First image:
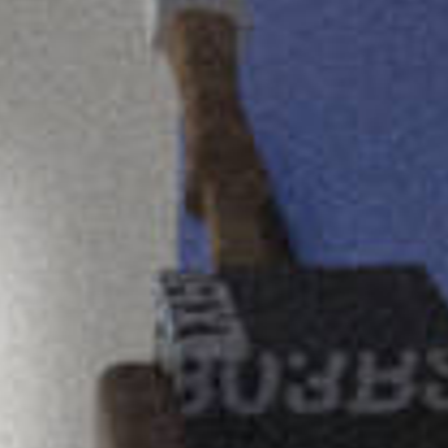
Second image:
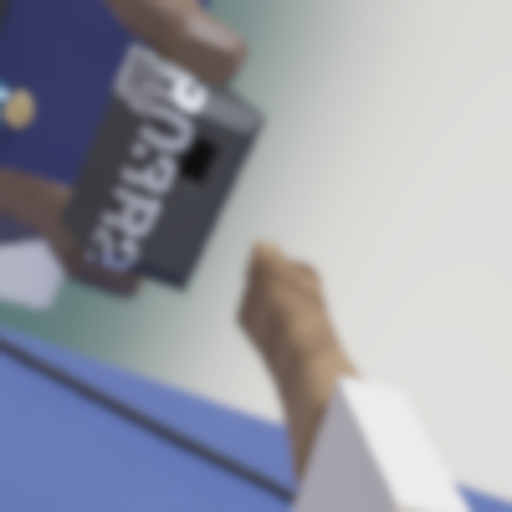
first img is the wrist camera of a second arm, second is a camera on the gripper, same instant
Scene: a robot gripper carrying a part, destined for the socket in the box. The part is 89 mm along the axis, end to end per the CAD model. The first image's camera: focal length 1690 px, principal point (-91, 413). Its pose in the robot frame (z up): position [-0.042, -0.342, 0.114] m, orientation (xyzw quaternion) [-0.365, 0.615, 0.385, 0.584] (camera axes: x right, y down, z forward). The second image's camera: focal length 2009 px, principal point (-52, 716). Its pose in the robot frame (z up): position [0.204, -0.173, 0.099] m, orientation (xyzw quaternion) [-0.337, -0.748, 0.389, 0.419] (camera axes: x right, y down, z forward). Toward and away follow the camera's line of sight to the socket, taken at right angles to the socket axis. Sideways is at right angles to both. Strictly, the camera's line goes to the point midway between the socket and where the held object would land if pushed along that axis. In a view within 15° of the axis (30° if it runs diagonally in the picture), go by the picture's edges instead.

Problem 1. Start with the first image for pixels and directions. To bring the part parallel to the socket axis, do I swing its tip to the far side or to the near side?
Near side
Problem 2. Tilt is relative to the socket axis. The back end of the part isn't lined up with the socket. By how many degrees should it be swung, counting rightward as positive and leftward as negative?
-6°
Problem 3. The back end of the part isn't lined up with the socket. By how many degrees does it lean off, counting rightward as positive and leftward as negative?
+6°
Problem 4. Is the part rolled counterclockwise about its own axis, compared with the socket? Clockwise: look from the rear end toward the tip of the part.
Yes
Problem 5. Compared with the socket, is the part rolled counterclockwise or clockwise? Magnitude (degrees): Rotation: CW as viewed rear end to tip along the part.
9° counterclockwise
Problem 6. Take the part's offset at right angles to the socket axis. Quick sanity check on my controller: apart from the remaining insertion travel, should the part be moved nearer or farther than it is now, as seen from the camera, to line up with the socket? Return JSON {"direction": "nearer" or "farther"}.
{"direction": "nearer"}
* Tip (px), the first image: (237, 257)
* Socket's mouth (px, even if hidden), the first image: (234, 331)
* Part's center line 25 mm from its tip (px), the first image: (214, 124)
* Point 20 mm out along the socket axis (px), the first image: (198, 231)
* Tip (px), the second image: (261, 260)
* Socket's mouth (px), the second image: (196, 161)
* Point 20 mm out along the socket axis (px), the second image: (255, 216)
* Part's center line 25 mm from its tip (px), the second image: (302, 353)
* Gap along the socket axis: 19.9 mm
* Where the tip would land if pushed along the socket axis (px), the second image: (203, 202)
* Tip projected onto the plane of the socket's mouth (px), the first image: (278, 360)
